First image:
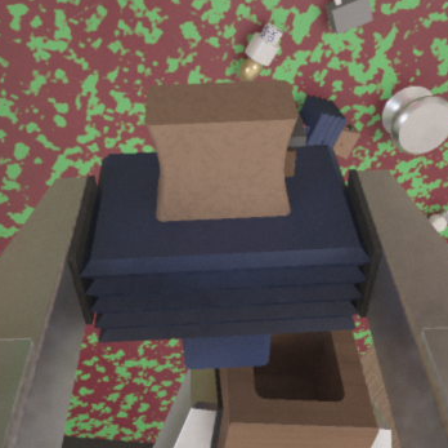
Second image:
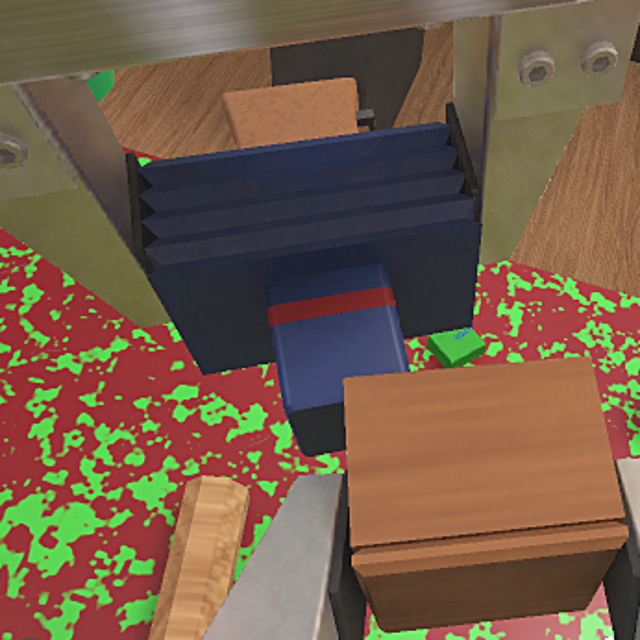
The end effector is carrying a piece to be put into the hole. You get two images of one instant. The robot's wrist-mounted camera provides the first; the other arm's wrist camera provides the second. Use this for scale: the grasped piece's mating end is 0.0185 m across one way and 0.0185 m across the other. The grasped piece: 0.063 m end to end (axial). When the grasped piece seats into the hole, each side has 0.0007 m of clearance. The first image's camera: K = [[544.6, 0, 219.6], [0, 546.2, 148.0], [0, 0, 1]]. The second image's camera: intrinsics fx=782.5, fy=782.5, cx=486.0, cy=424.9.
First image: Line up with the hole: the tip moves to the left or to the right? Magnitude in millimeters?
17.0 mm right
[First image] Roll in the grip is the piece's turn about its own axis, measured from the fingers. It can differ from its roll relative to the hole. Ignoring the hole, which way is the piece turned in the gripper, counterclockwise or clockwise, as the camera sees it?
It's turned counterclockwise in the gripper.
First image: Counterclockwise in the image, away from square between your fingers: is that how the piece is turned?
Yes
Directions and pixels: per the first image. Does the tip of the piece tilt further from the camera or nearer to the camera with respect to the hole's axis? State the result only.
Further
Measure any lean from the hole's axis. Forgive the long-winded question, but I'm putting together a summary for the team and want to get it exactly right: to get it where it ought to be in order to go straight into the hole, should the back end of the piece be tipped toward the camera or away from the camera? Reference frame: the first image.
Away
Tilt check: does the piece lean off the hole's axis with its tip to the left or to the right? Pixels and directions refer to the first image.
Right
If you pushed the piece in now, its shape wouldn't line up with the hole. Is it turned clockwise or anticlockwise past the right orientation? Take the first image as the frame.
It's turned anticlockwise past it.
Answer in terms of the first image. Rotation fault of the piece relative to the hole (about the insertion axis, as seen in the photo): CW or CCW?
CCW
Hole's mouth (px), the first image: [295, 359]
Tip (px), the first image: [224, 332]
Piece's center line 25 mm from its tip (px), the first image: [223, 260]
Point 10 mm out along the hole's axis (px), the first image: [303, 331]
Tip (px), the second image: [355, 425]
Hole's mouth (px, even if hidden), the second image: [467, 421]
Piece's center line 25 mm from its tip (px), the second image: [328, 286]
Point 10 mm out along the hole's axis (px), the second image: [460, 363]
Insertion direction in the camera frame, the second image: [0.12, 0.89, -0.45]
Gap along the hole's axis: 3.3 mm
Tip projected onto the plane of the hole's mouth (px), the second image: [356, 445]
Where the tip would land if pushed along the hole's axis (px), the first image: [223, 340]
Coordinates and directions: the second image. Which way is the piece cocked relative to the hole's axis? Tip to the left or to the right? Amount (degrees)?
7° right
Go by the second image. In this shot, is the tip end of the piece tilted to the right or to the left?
It's tilted to the right.
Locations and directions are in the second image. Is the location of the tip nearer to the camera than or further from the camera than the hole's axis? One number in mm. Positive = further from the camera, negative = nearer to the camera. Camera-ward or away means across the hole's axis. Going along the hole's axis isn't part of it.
4.4
